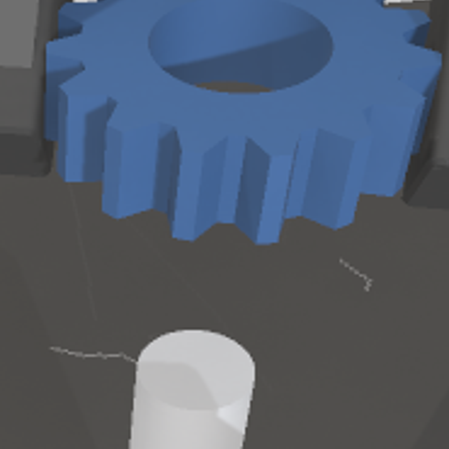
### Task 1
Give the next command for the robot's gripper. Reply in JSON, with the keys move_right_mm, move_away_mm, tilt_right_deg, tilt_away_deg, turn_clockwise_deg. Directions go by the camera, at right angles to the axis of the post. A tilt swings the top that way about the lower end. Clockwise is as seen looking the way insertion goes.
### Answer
{"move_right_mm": 0.0, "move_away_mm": -1.1, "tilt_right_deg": 0, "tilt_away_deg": 0, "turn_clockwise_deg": 0}
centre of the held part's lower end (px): [227, 129]
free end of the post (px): [195, 369]
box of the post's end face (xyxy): [136, 330, 255, 410]
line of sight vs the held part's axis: 56.7°
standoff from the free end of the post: 29 mm
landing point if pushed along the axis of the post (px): [196, 362]
